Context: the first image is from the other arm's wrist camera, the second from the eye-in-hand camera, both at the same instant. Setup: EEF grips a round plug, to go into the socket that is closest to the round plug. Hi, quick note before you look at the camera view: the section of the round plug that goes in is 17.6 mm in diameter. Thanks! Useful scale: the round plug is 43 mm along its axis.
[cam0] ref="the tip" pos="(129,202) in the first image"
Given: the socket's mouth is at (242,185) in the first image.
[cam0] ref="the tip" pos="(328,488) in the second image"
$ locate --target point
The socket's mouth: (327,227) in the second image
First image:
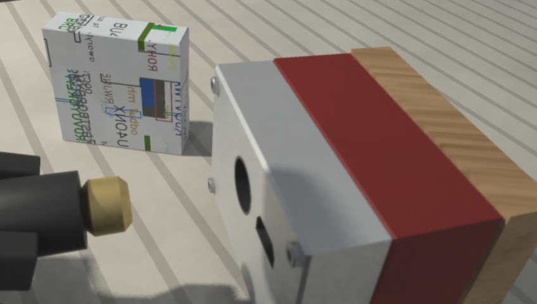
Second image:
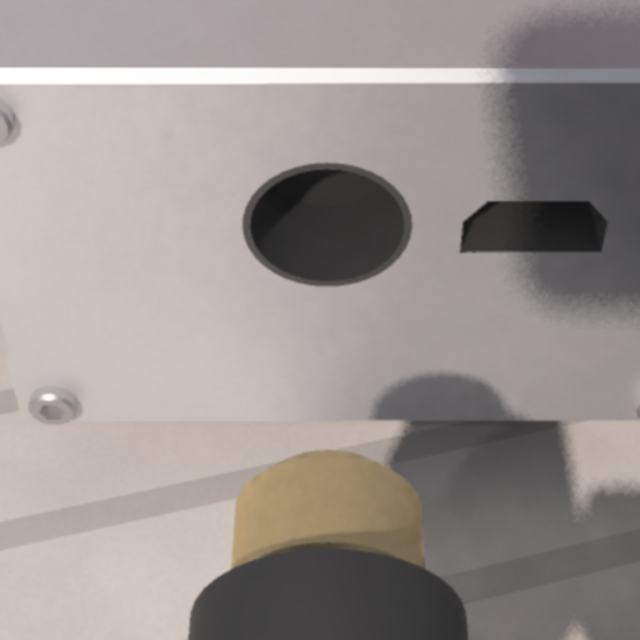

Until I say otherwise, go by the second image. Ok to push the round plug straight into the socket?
Yes. It's lined up and straight, so slide it straight in.
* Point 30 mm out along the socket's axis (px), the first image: (151,198)
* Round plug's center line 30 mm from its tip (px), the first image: (24,218)
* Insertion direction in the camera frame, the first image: [0.95, -0.12, 0.30]
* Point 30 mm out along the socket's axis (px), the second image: (326,432)
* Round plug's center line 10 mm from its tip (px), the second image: (328,582)
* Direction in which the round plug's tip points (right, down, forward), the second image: [0.00, -0.66, 0.75]
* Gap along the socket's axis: 36.5 mm
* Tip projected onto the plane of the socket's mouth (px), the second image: (328,227)
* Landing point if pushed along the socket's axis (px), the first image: (242,185)
